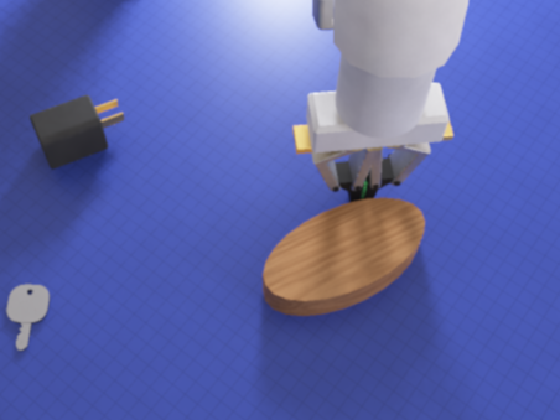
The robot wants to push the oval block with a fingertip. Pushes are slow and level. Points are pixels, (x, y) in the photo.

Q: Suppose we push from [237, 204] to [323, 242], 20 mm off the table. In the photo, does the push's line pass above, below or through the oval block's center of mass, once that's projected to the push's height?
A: Through it

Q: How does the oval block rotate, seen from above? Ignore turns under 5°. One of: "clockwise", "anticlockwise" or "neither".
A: neither
